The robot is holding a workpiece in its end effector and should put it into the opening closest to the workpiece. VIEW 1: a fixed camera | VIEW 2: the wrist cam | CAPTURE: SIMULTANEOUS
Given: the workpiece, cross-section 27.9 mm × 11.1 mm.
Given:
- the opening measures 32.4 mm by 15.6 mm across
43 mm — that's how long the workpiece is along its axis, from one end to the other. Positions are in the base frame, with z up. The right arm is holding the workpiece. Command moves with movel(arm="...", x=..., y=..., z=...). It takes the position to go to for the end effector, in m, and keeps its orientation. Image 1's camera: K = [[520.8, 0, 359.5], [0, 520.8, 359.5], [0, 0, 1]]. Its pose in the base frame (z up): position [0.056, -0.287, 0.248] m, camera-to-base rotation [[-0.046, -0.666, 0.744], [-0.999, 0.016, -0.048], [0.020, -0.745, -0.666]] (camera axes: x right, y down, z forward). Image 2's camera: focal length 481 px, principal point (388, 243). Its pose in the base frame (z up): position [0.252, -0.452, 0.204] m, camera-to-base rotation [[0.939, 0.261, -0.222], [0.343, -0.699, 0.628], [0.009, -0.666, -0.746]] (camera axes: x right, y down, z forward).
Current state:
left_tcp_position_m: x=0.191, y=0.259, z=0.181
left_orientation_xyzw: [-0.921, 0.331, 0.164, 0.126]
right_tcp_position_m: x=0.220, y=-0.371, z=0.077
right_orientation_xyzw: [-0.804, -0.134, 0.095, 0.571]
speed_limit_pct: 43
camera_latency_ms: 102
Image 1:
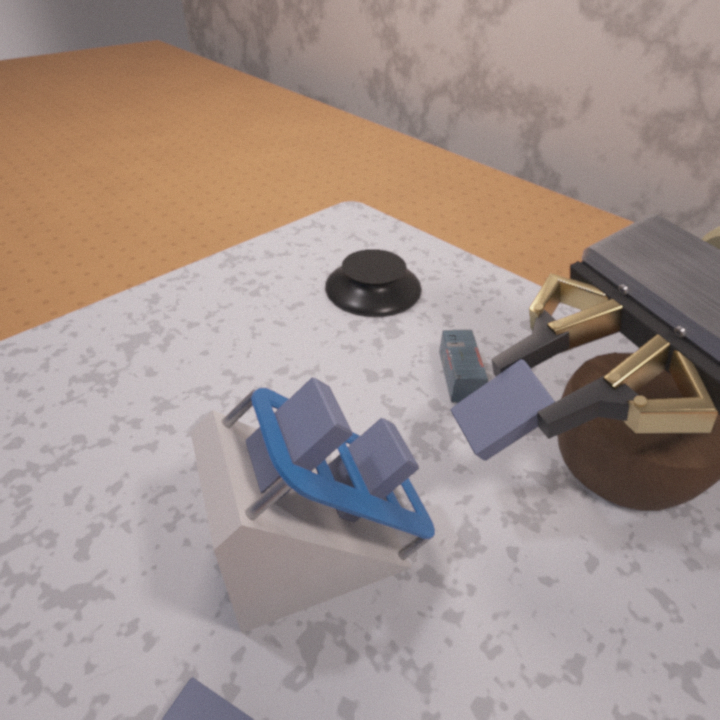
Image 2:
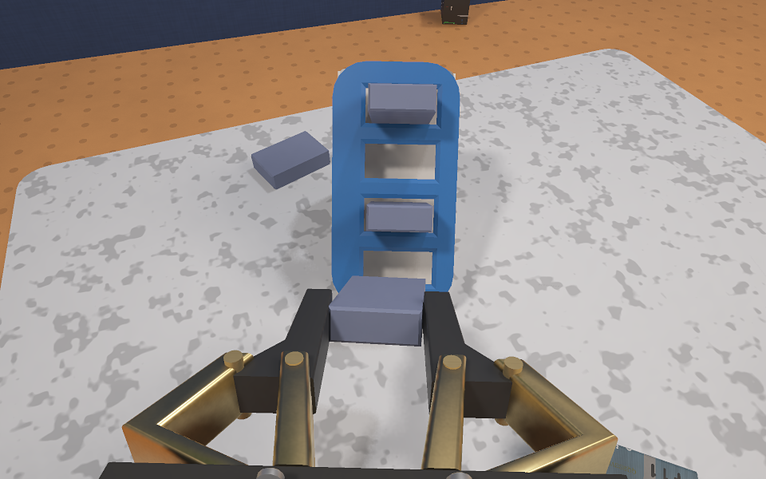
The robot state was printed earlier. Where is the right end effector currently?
x=0.220, y=-0.371, z=0.077

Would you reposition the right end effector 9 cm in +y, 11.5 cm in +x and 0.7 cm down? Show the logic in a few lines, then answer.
Now at x=0.220, y=-0.371, z=0.077
Move by x=0.115, y=0.090, z=-0.007
x: 0.220 + 0.115 = 0.335
y: -0.371 + 0.090 = -0.281
z: 0.077 - 0.007 = 0.070
=> movel(arm="right", x=0.335, y=-0.281, z=0.070)
